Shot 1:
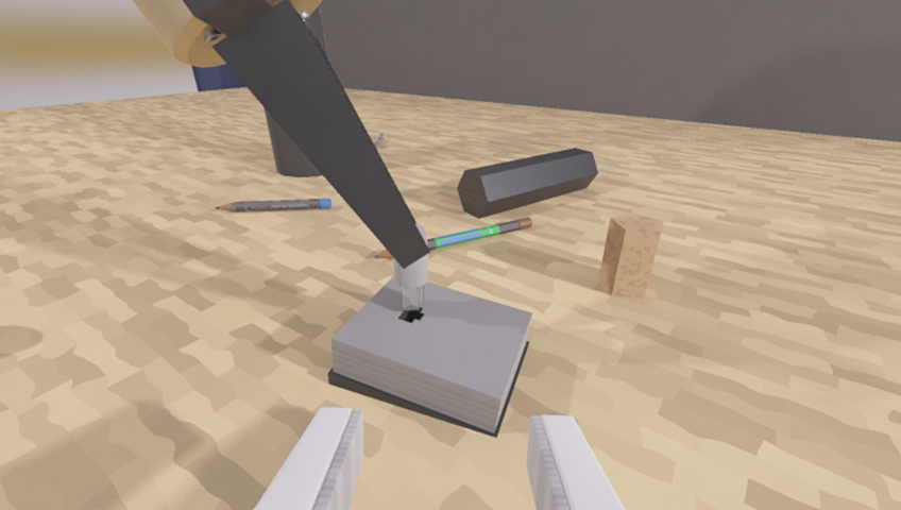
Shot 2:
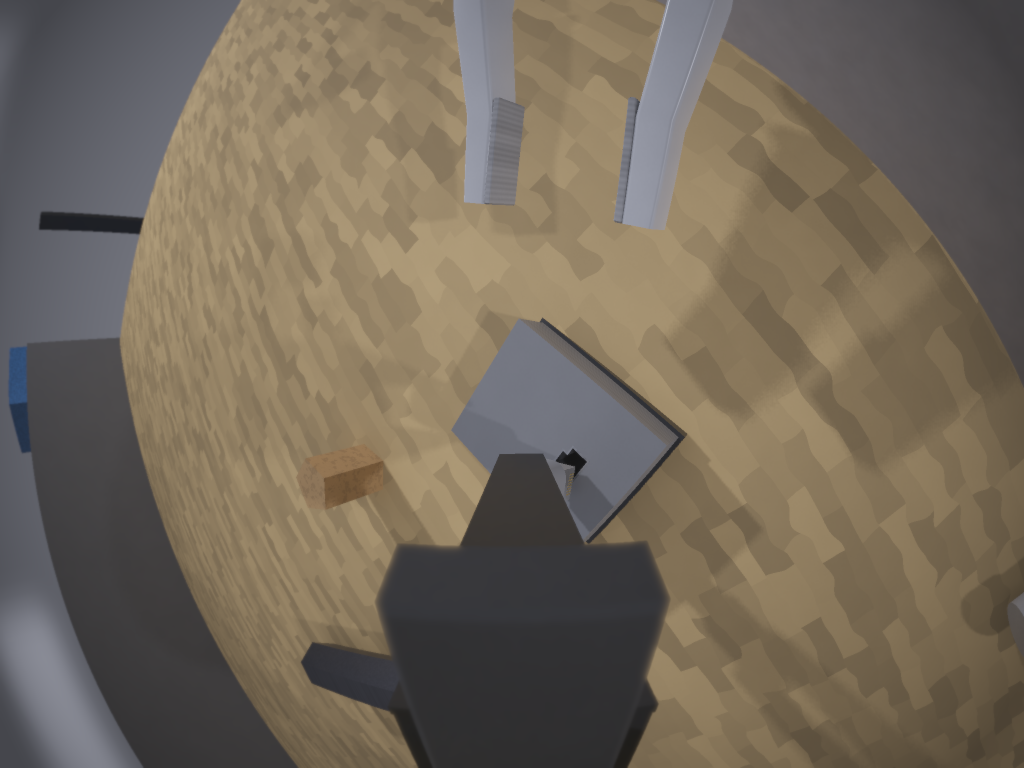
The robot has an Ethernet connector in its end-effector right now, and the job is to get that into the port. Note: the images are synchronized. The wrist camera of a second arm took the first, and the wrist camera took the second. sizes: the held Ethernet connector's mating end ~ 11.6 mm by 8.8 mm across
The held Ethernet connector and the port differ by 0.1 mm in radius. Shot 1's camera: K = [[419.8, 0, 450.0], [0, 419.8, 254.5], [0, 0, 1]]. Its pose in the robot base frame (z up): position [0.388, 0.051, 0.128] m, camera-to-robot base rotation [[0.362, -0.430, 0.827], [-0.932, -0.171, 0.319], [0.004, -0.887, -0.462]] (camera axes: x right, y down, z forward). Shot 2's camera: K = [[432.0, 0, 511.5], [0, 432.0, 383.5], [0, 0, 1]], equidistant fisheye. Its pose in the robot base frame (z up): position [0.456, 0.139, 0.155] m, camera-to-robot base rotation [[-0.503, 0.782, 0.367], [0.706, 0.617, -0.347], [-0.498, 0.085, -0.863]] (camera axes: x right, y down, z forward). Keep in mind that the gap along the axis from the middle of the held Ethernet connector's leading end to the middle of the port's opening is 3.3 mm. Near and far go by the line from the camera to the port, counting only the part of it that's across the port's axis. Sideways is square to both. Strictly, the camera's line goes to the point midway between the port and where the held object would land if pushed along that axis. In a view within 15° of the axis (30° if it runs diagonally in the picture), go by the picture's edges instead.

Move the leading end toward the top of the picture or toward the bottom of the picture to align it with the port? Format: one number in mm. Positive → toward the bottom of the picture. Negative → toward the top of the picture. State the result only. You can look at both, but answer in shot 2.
-3.3
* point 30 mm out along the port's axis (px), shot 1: [413, 253]
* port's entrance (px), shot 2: [570, 467]
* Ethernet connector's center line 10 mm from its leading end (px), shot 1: [410, 283]
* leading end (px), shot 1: [410, 301]
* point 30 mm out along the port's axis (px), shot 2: [523, 487]
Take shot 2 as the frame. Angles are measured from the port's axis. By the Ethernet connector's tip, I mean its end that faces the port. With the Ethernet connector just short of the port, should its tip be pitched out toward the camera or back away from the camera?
Out toward the camera
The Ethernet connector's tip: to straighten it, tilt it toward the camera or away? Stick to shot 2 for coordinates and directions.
Toward, by 6°.
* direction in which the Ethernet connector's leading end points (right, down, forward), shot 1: [-0.05, 0.81, 0.58]
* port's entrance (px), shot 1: [410, 313]
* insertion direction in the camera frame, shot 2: [0.56, -0.03, 0.83]
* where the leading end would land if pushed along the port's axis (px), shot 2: [568, 478]
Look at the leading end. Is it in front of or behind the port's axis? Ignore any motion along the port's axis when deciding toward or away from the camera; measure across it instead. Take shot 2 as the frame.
behind
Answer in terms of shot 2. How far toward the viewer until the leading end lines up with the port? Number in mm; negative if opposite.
2.6
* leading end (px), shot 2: [563, 480]
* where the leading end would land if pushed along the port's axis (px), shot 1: [410, 307]
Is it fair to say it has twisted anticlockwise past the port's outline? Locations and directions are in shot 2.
Yes
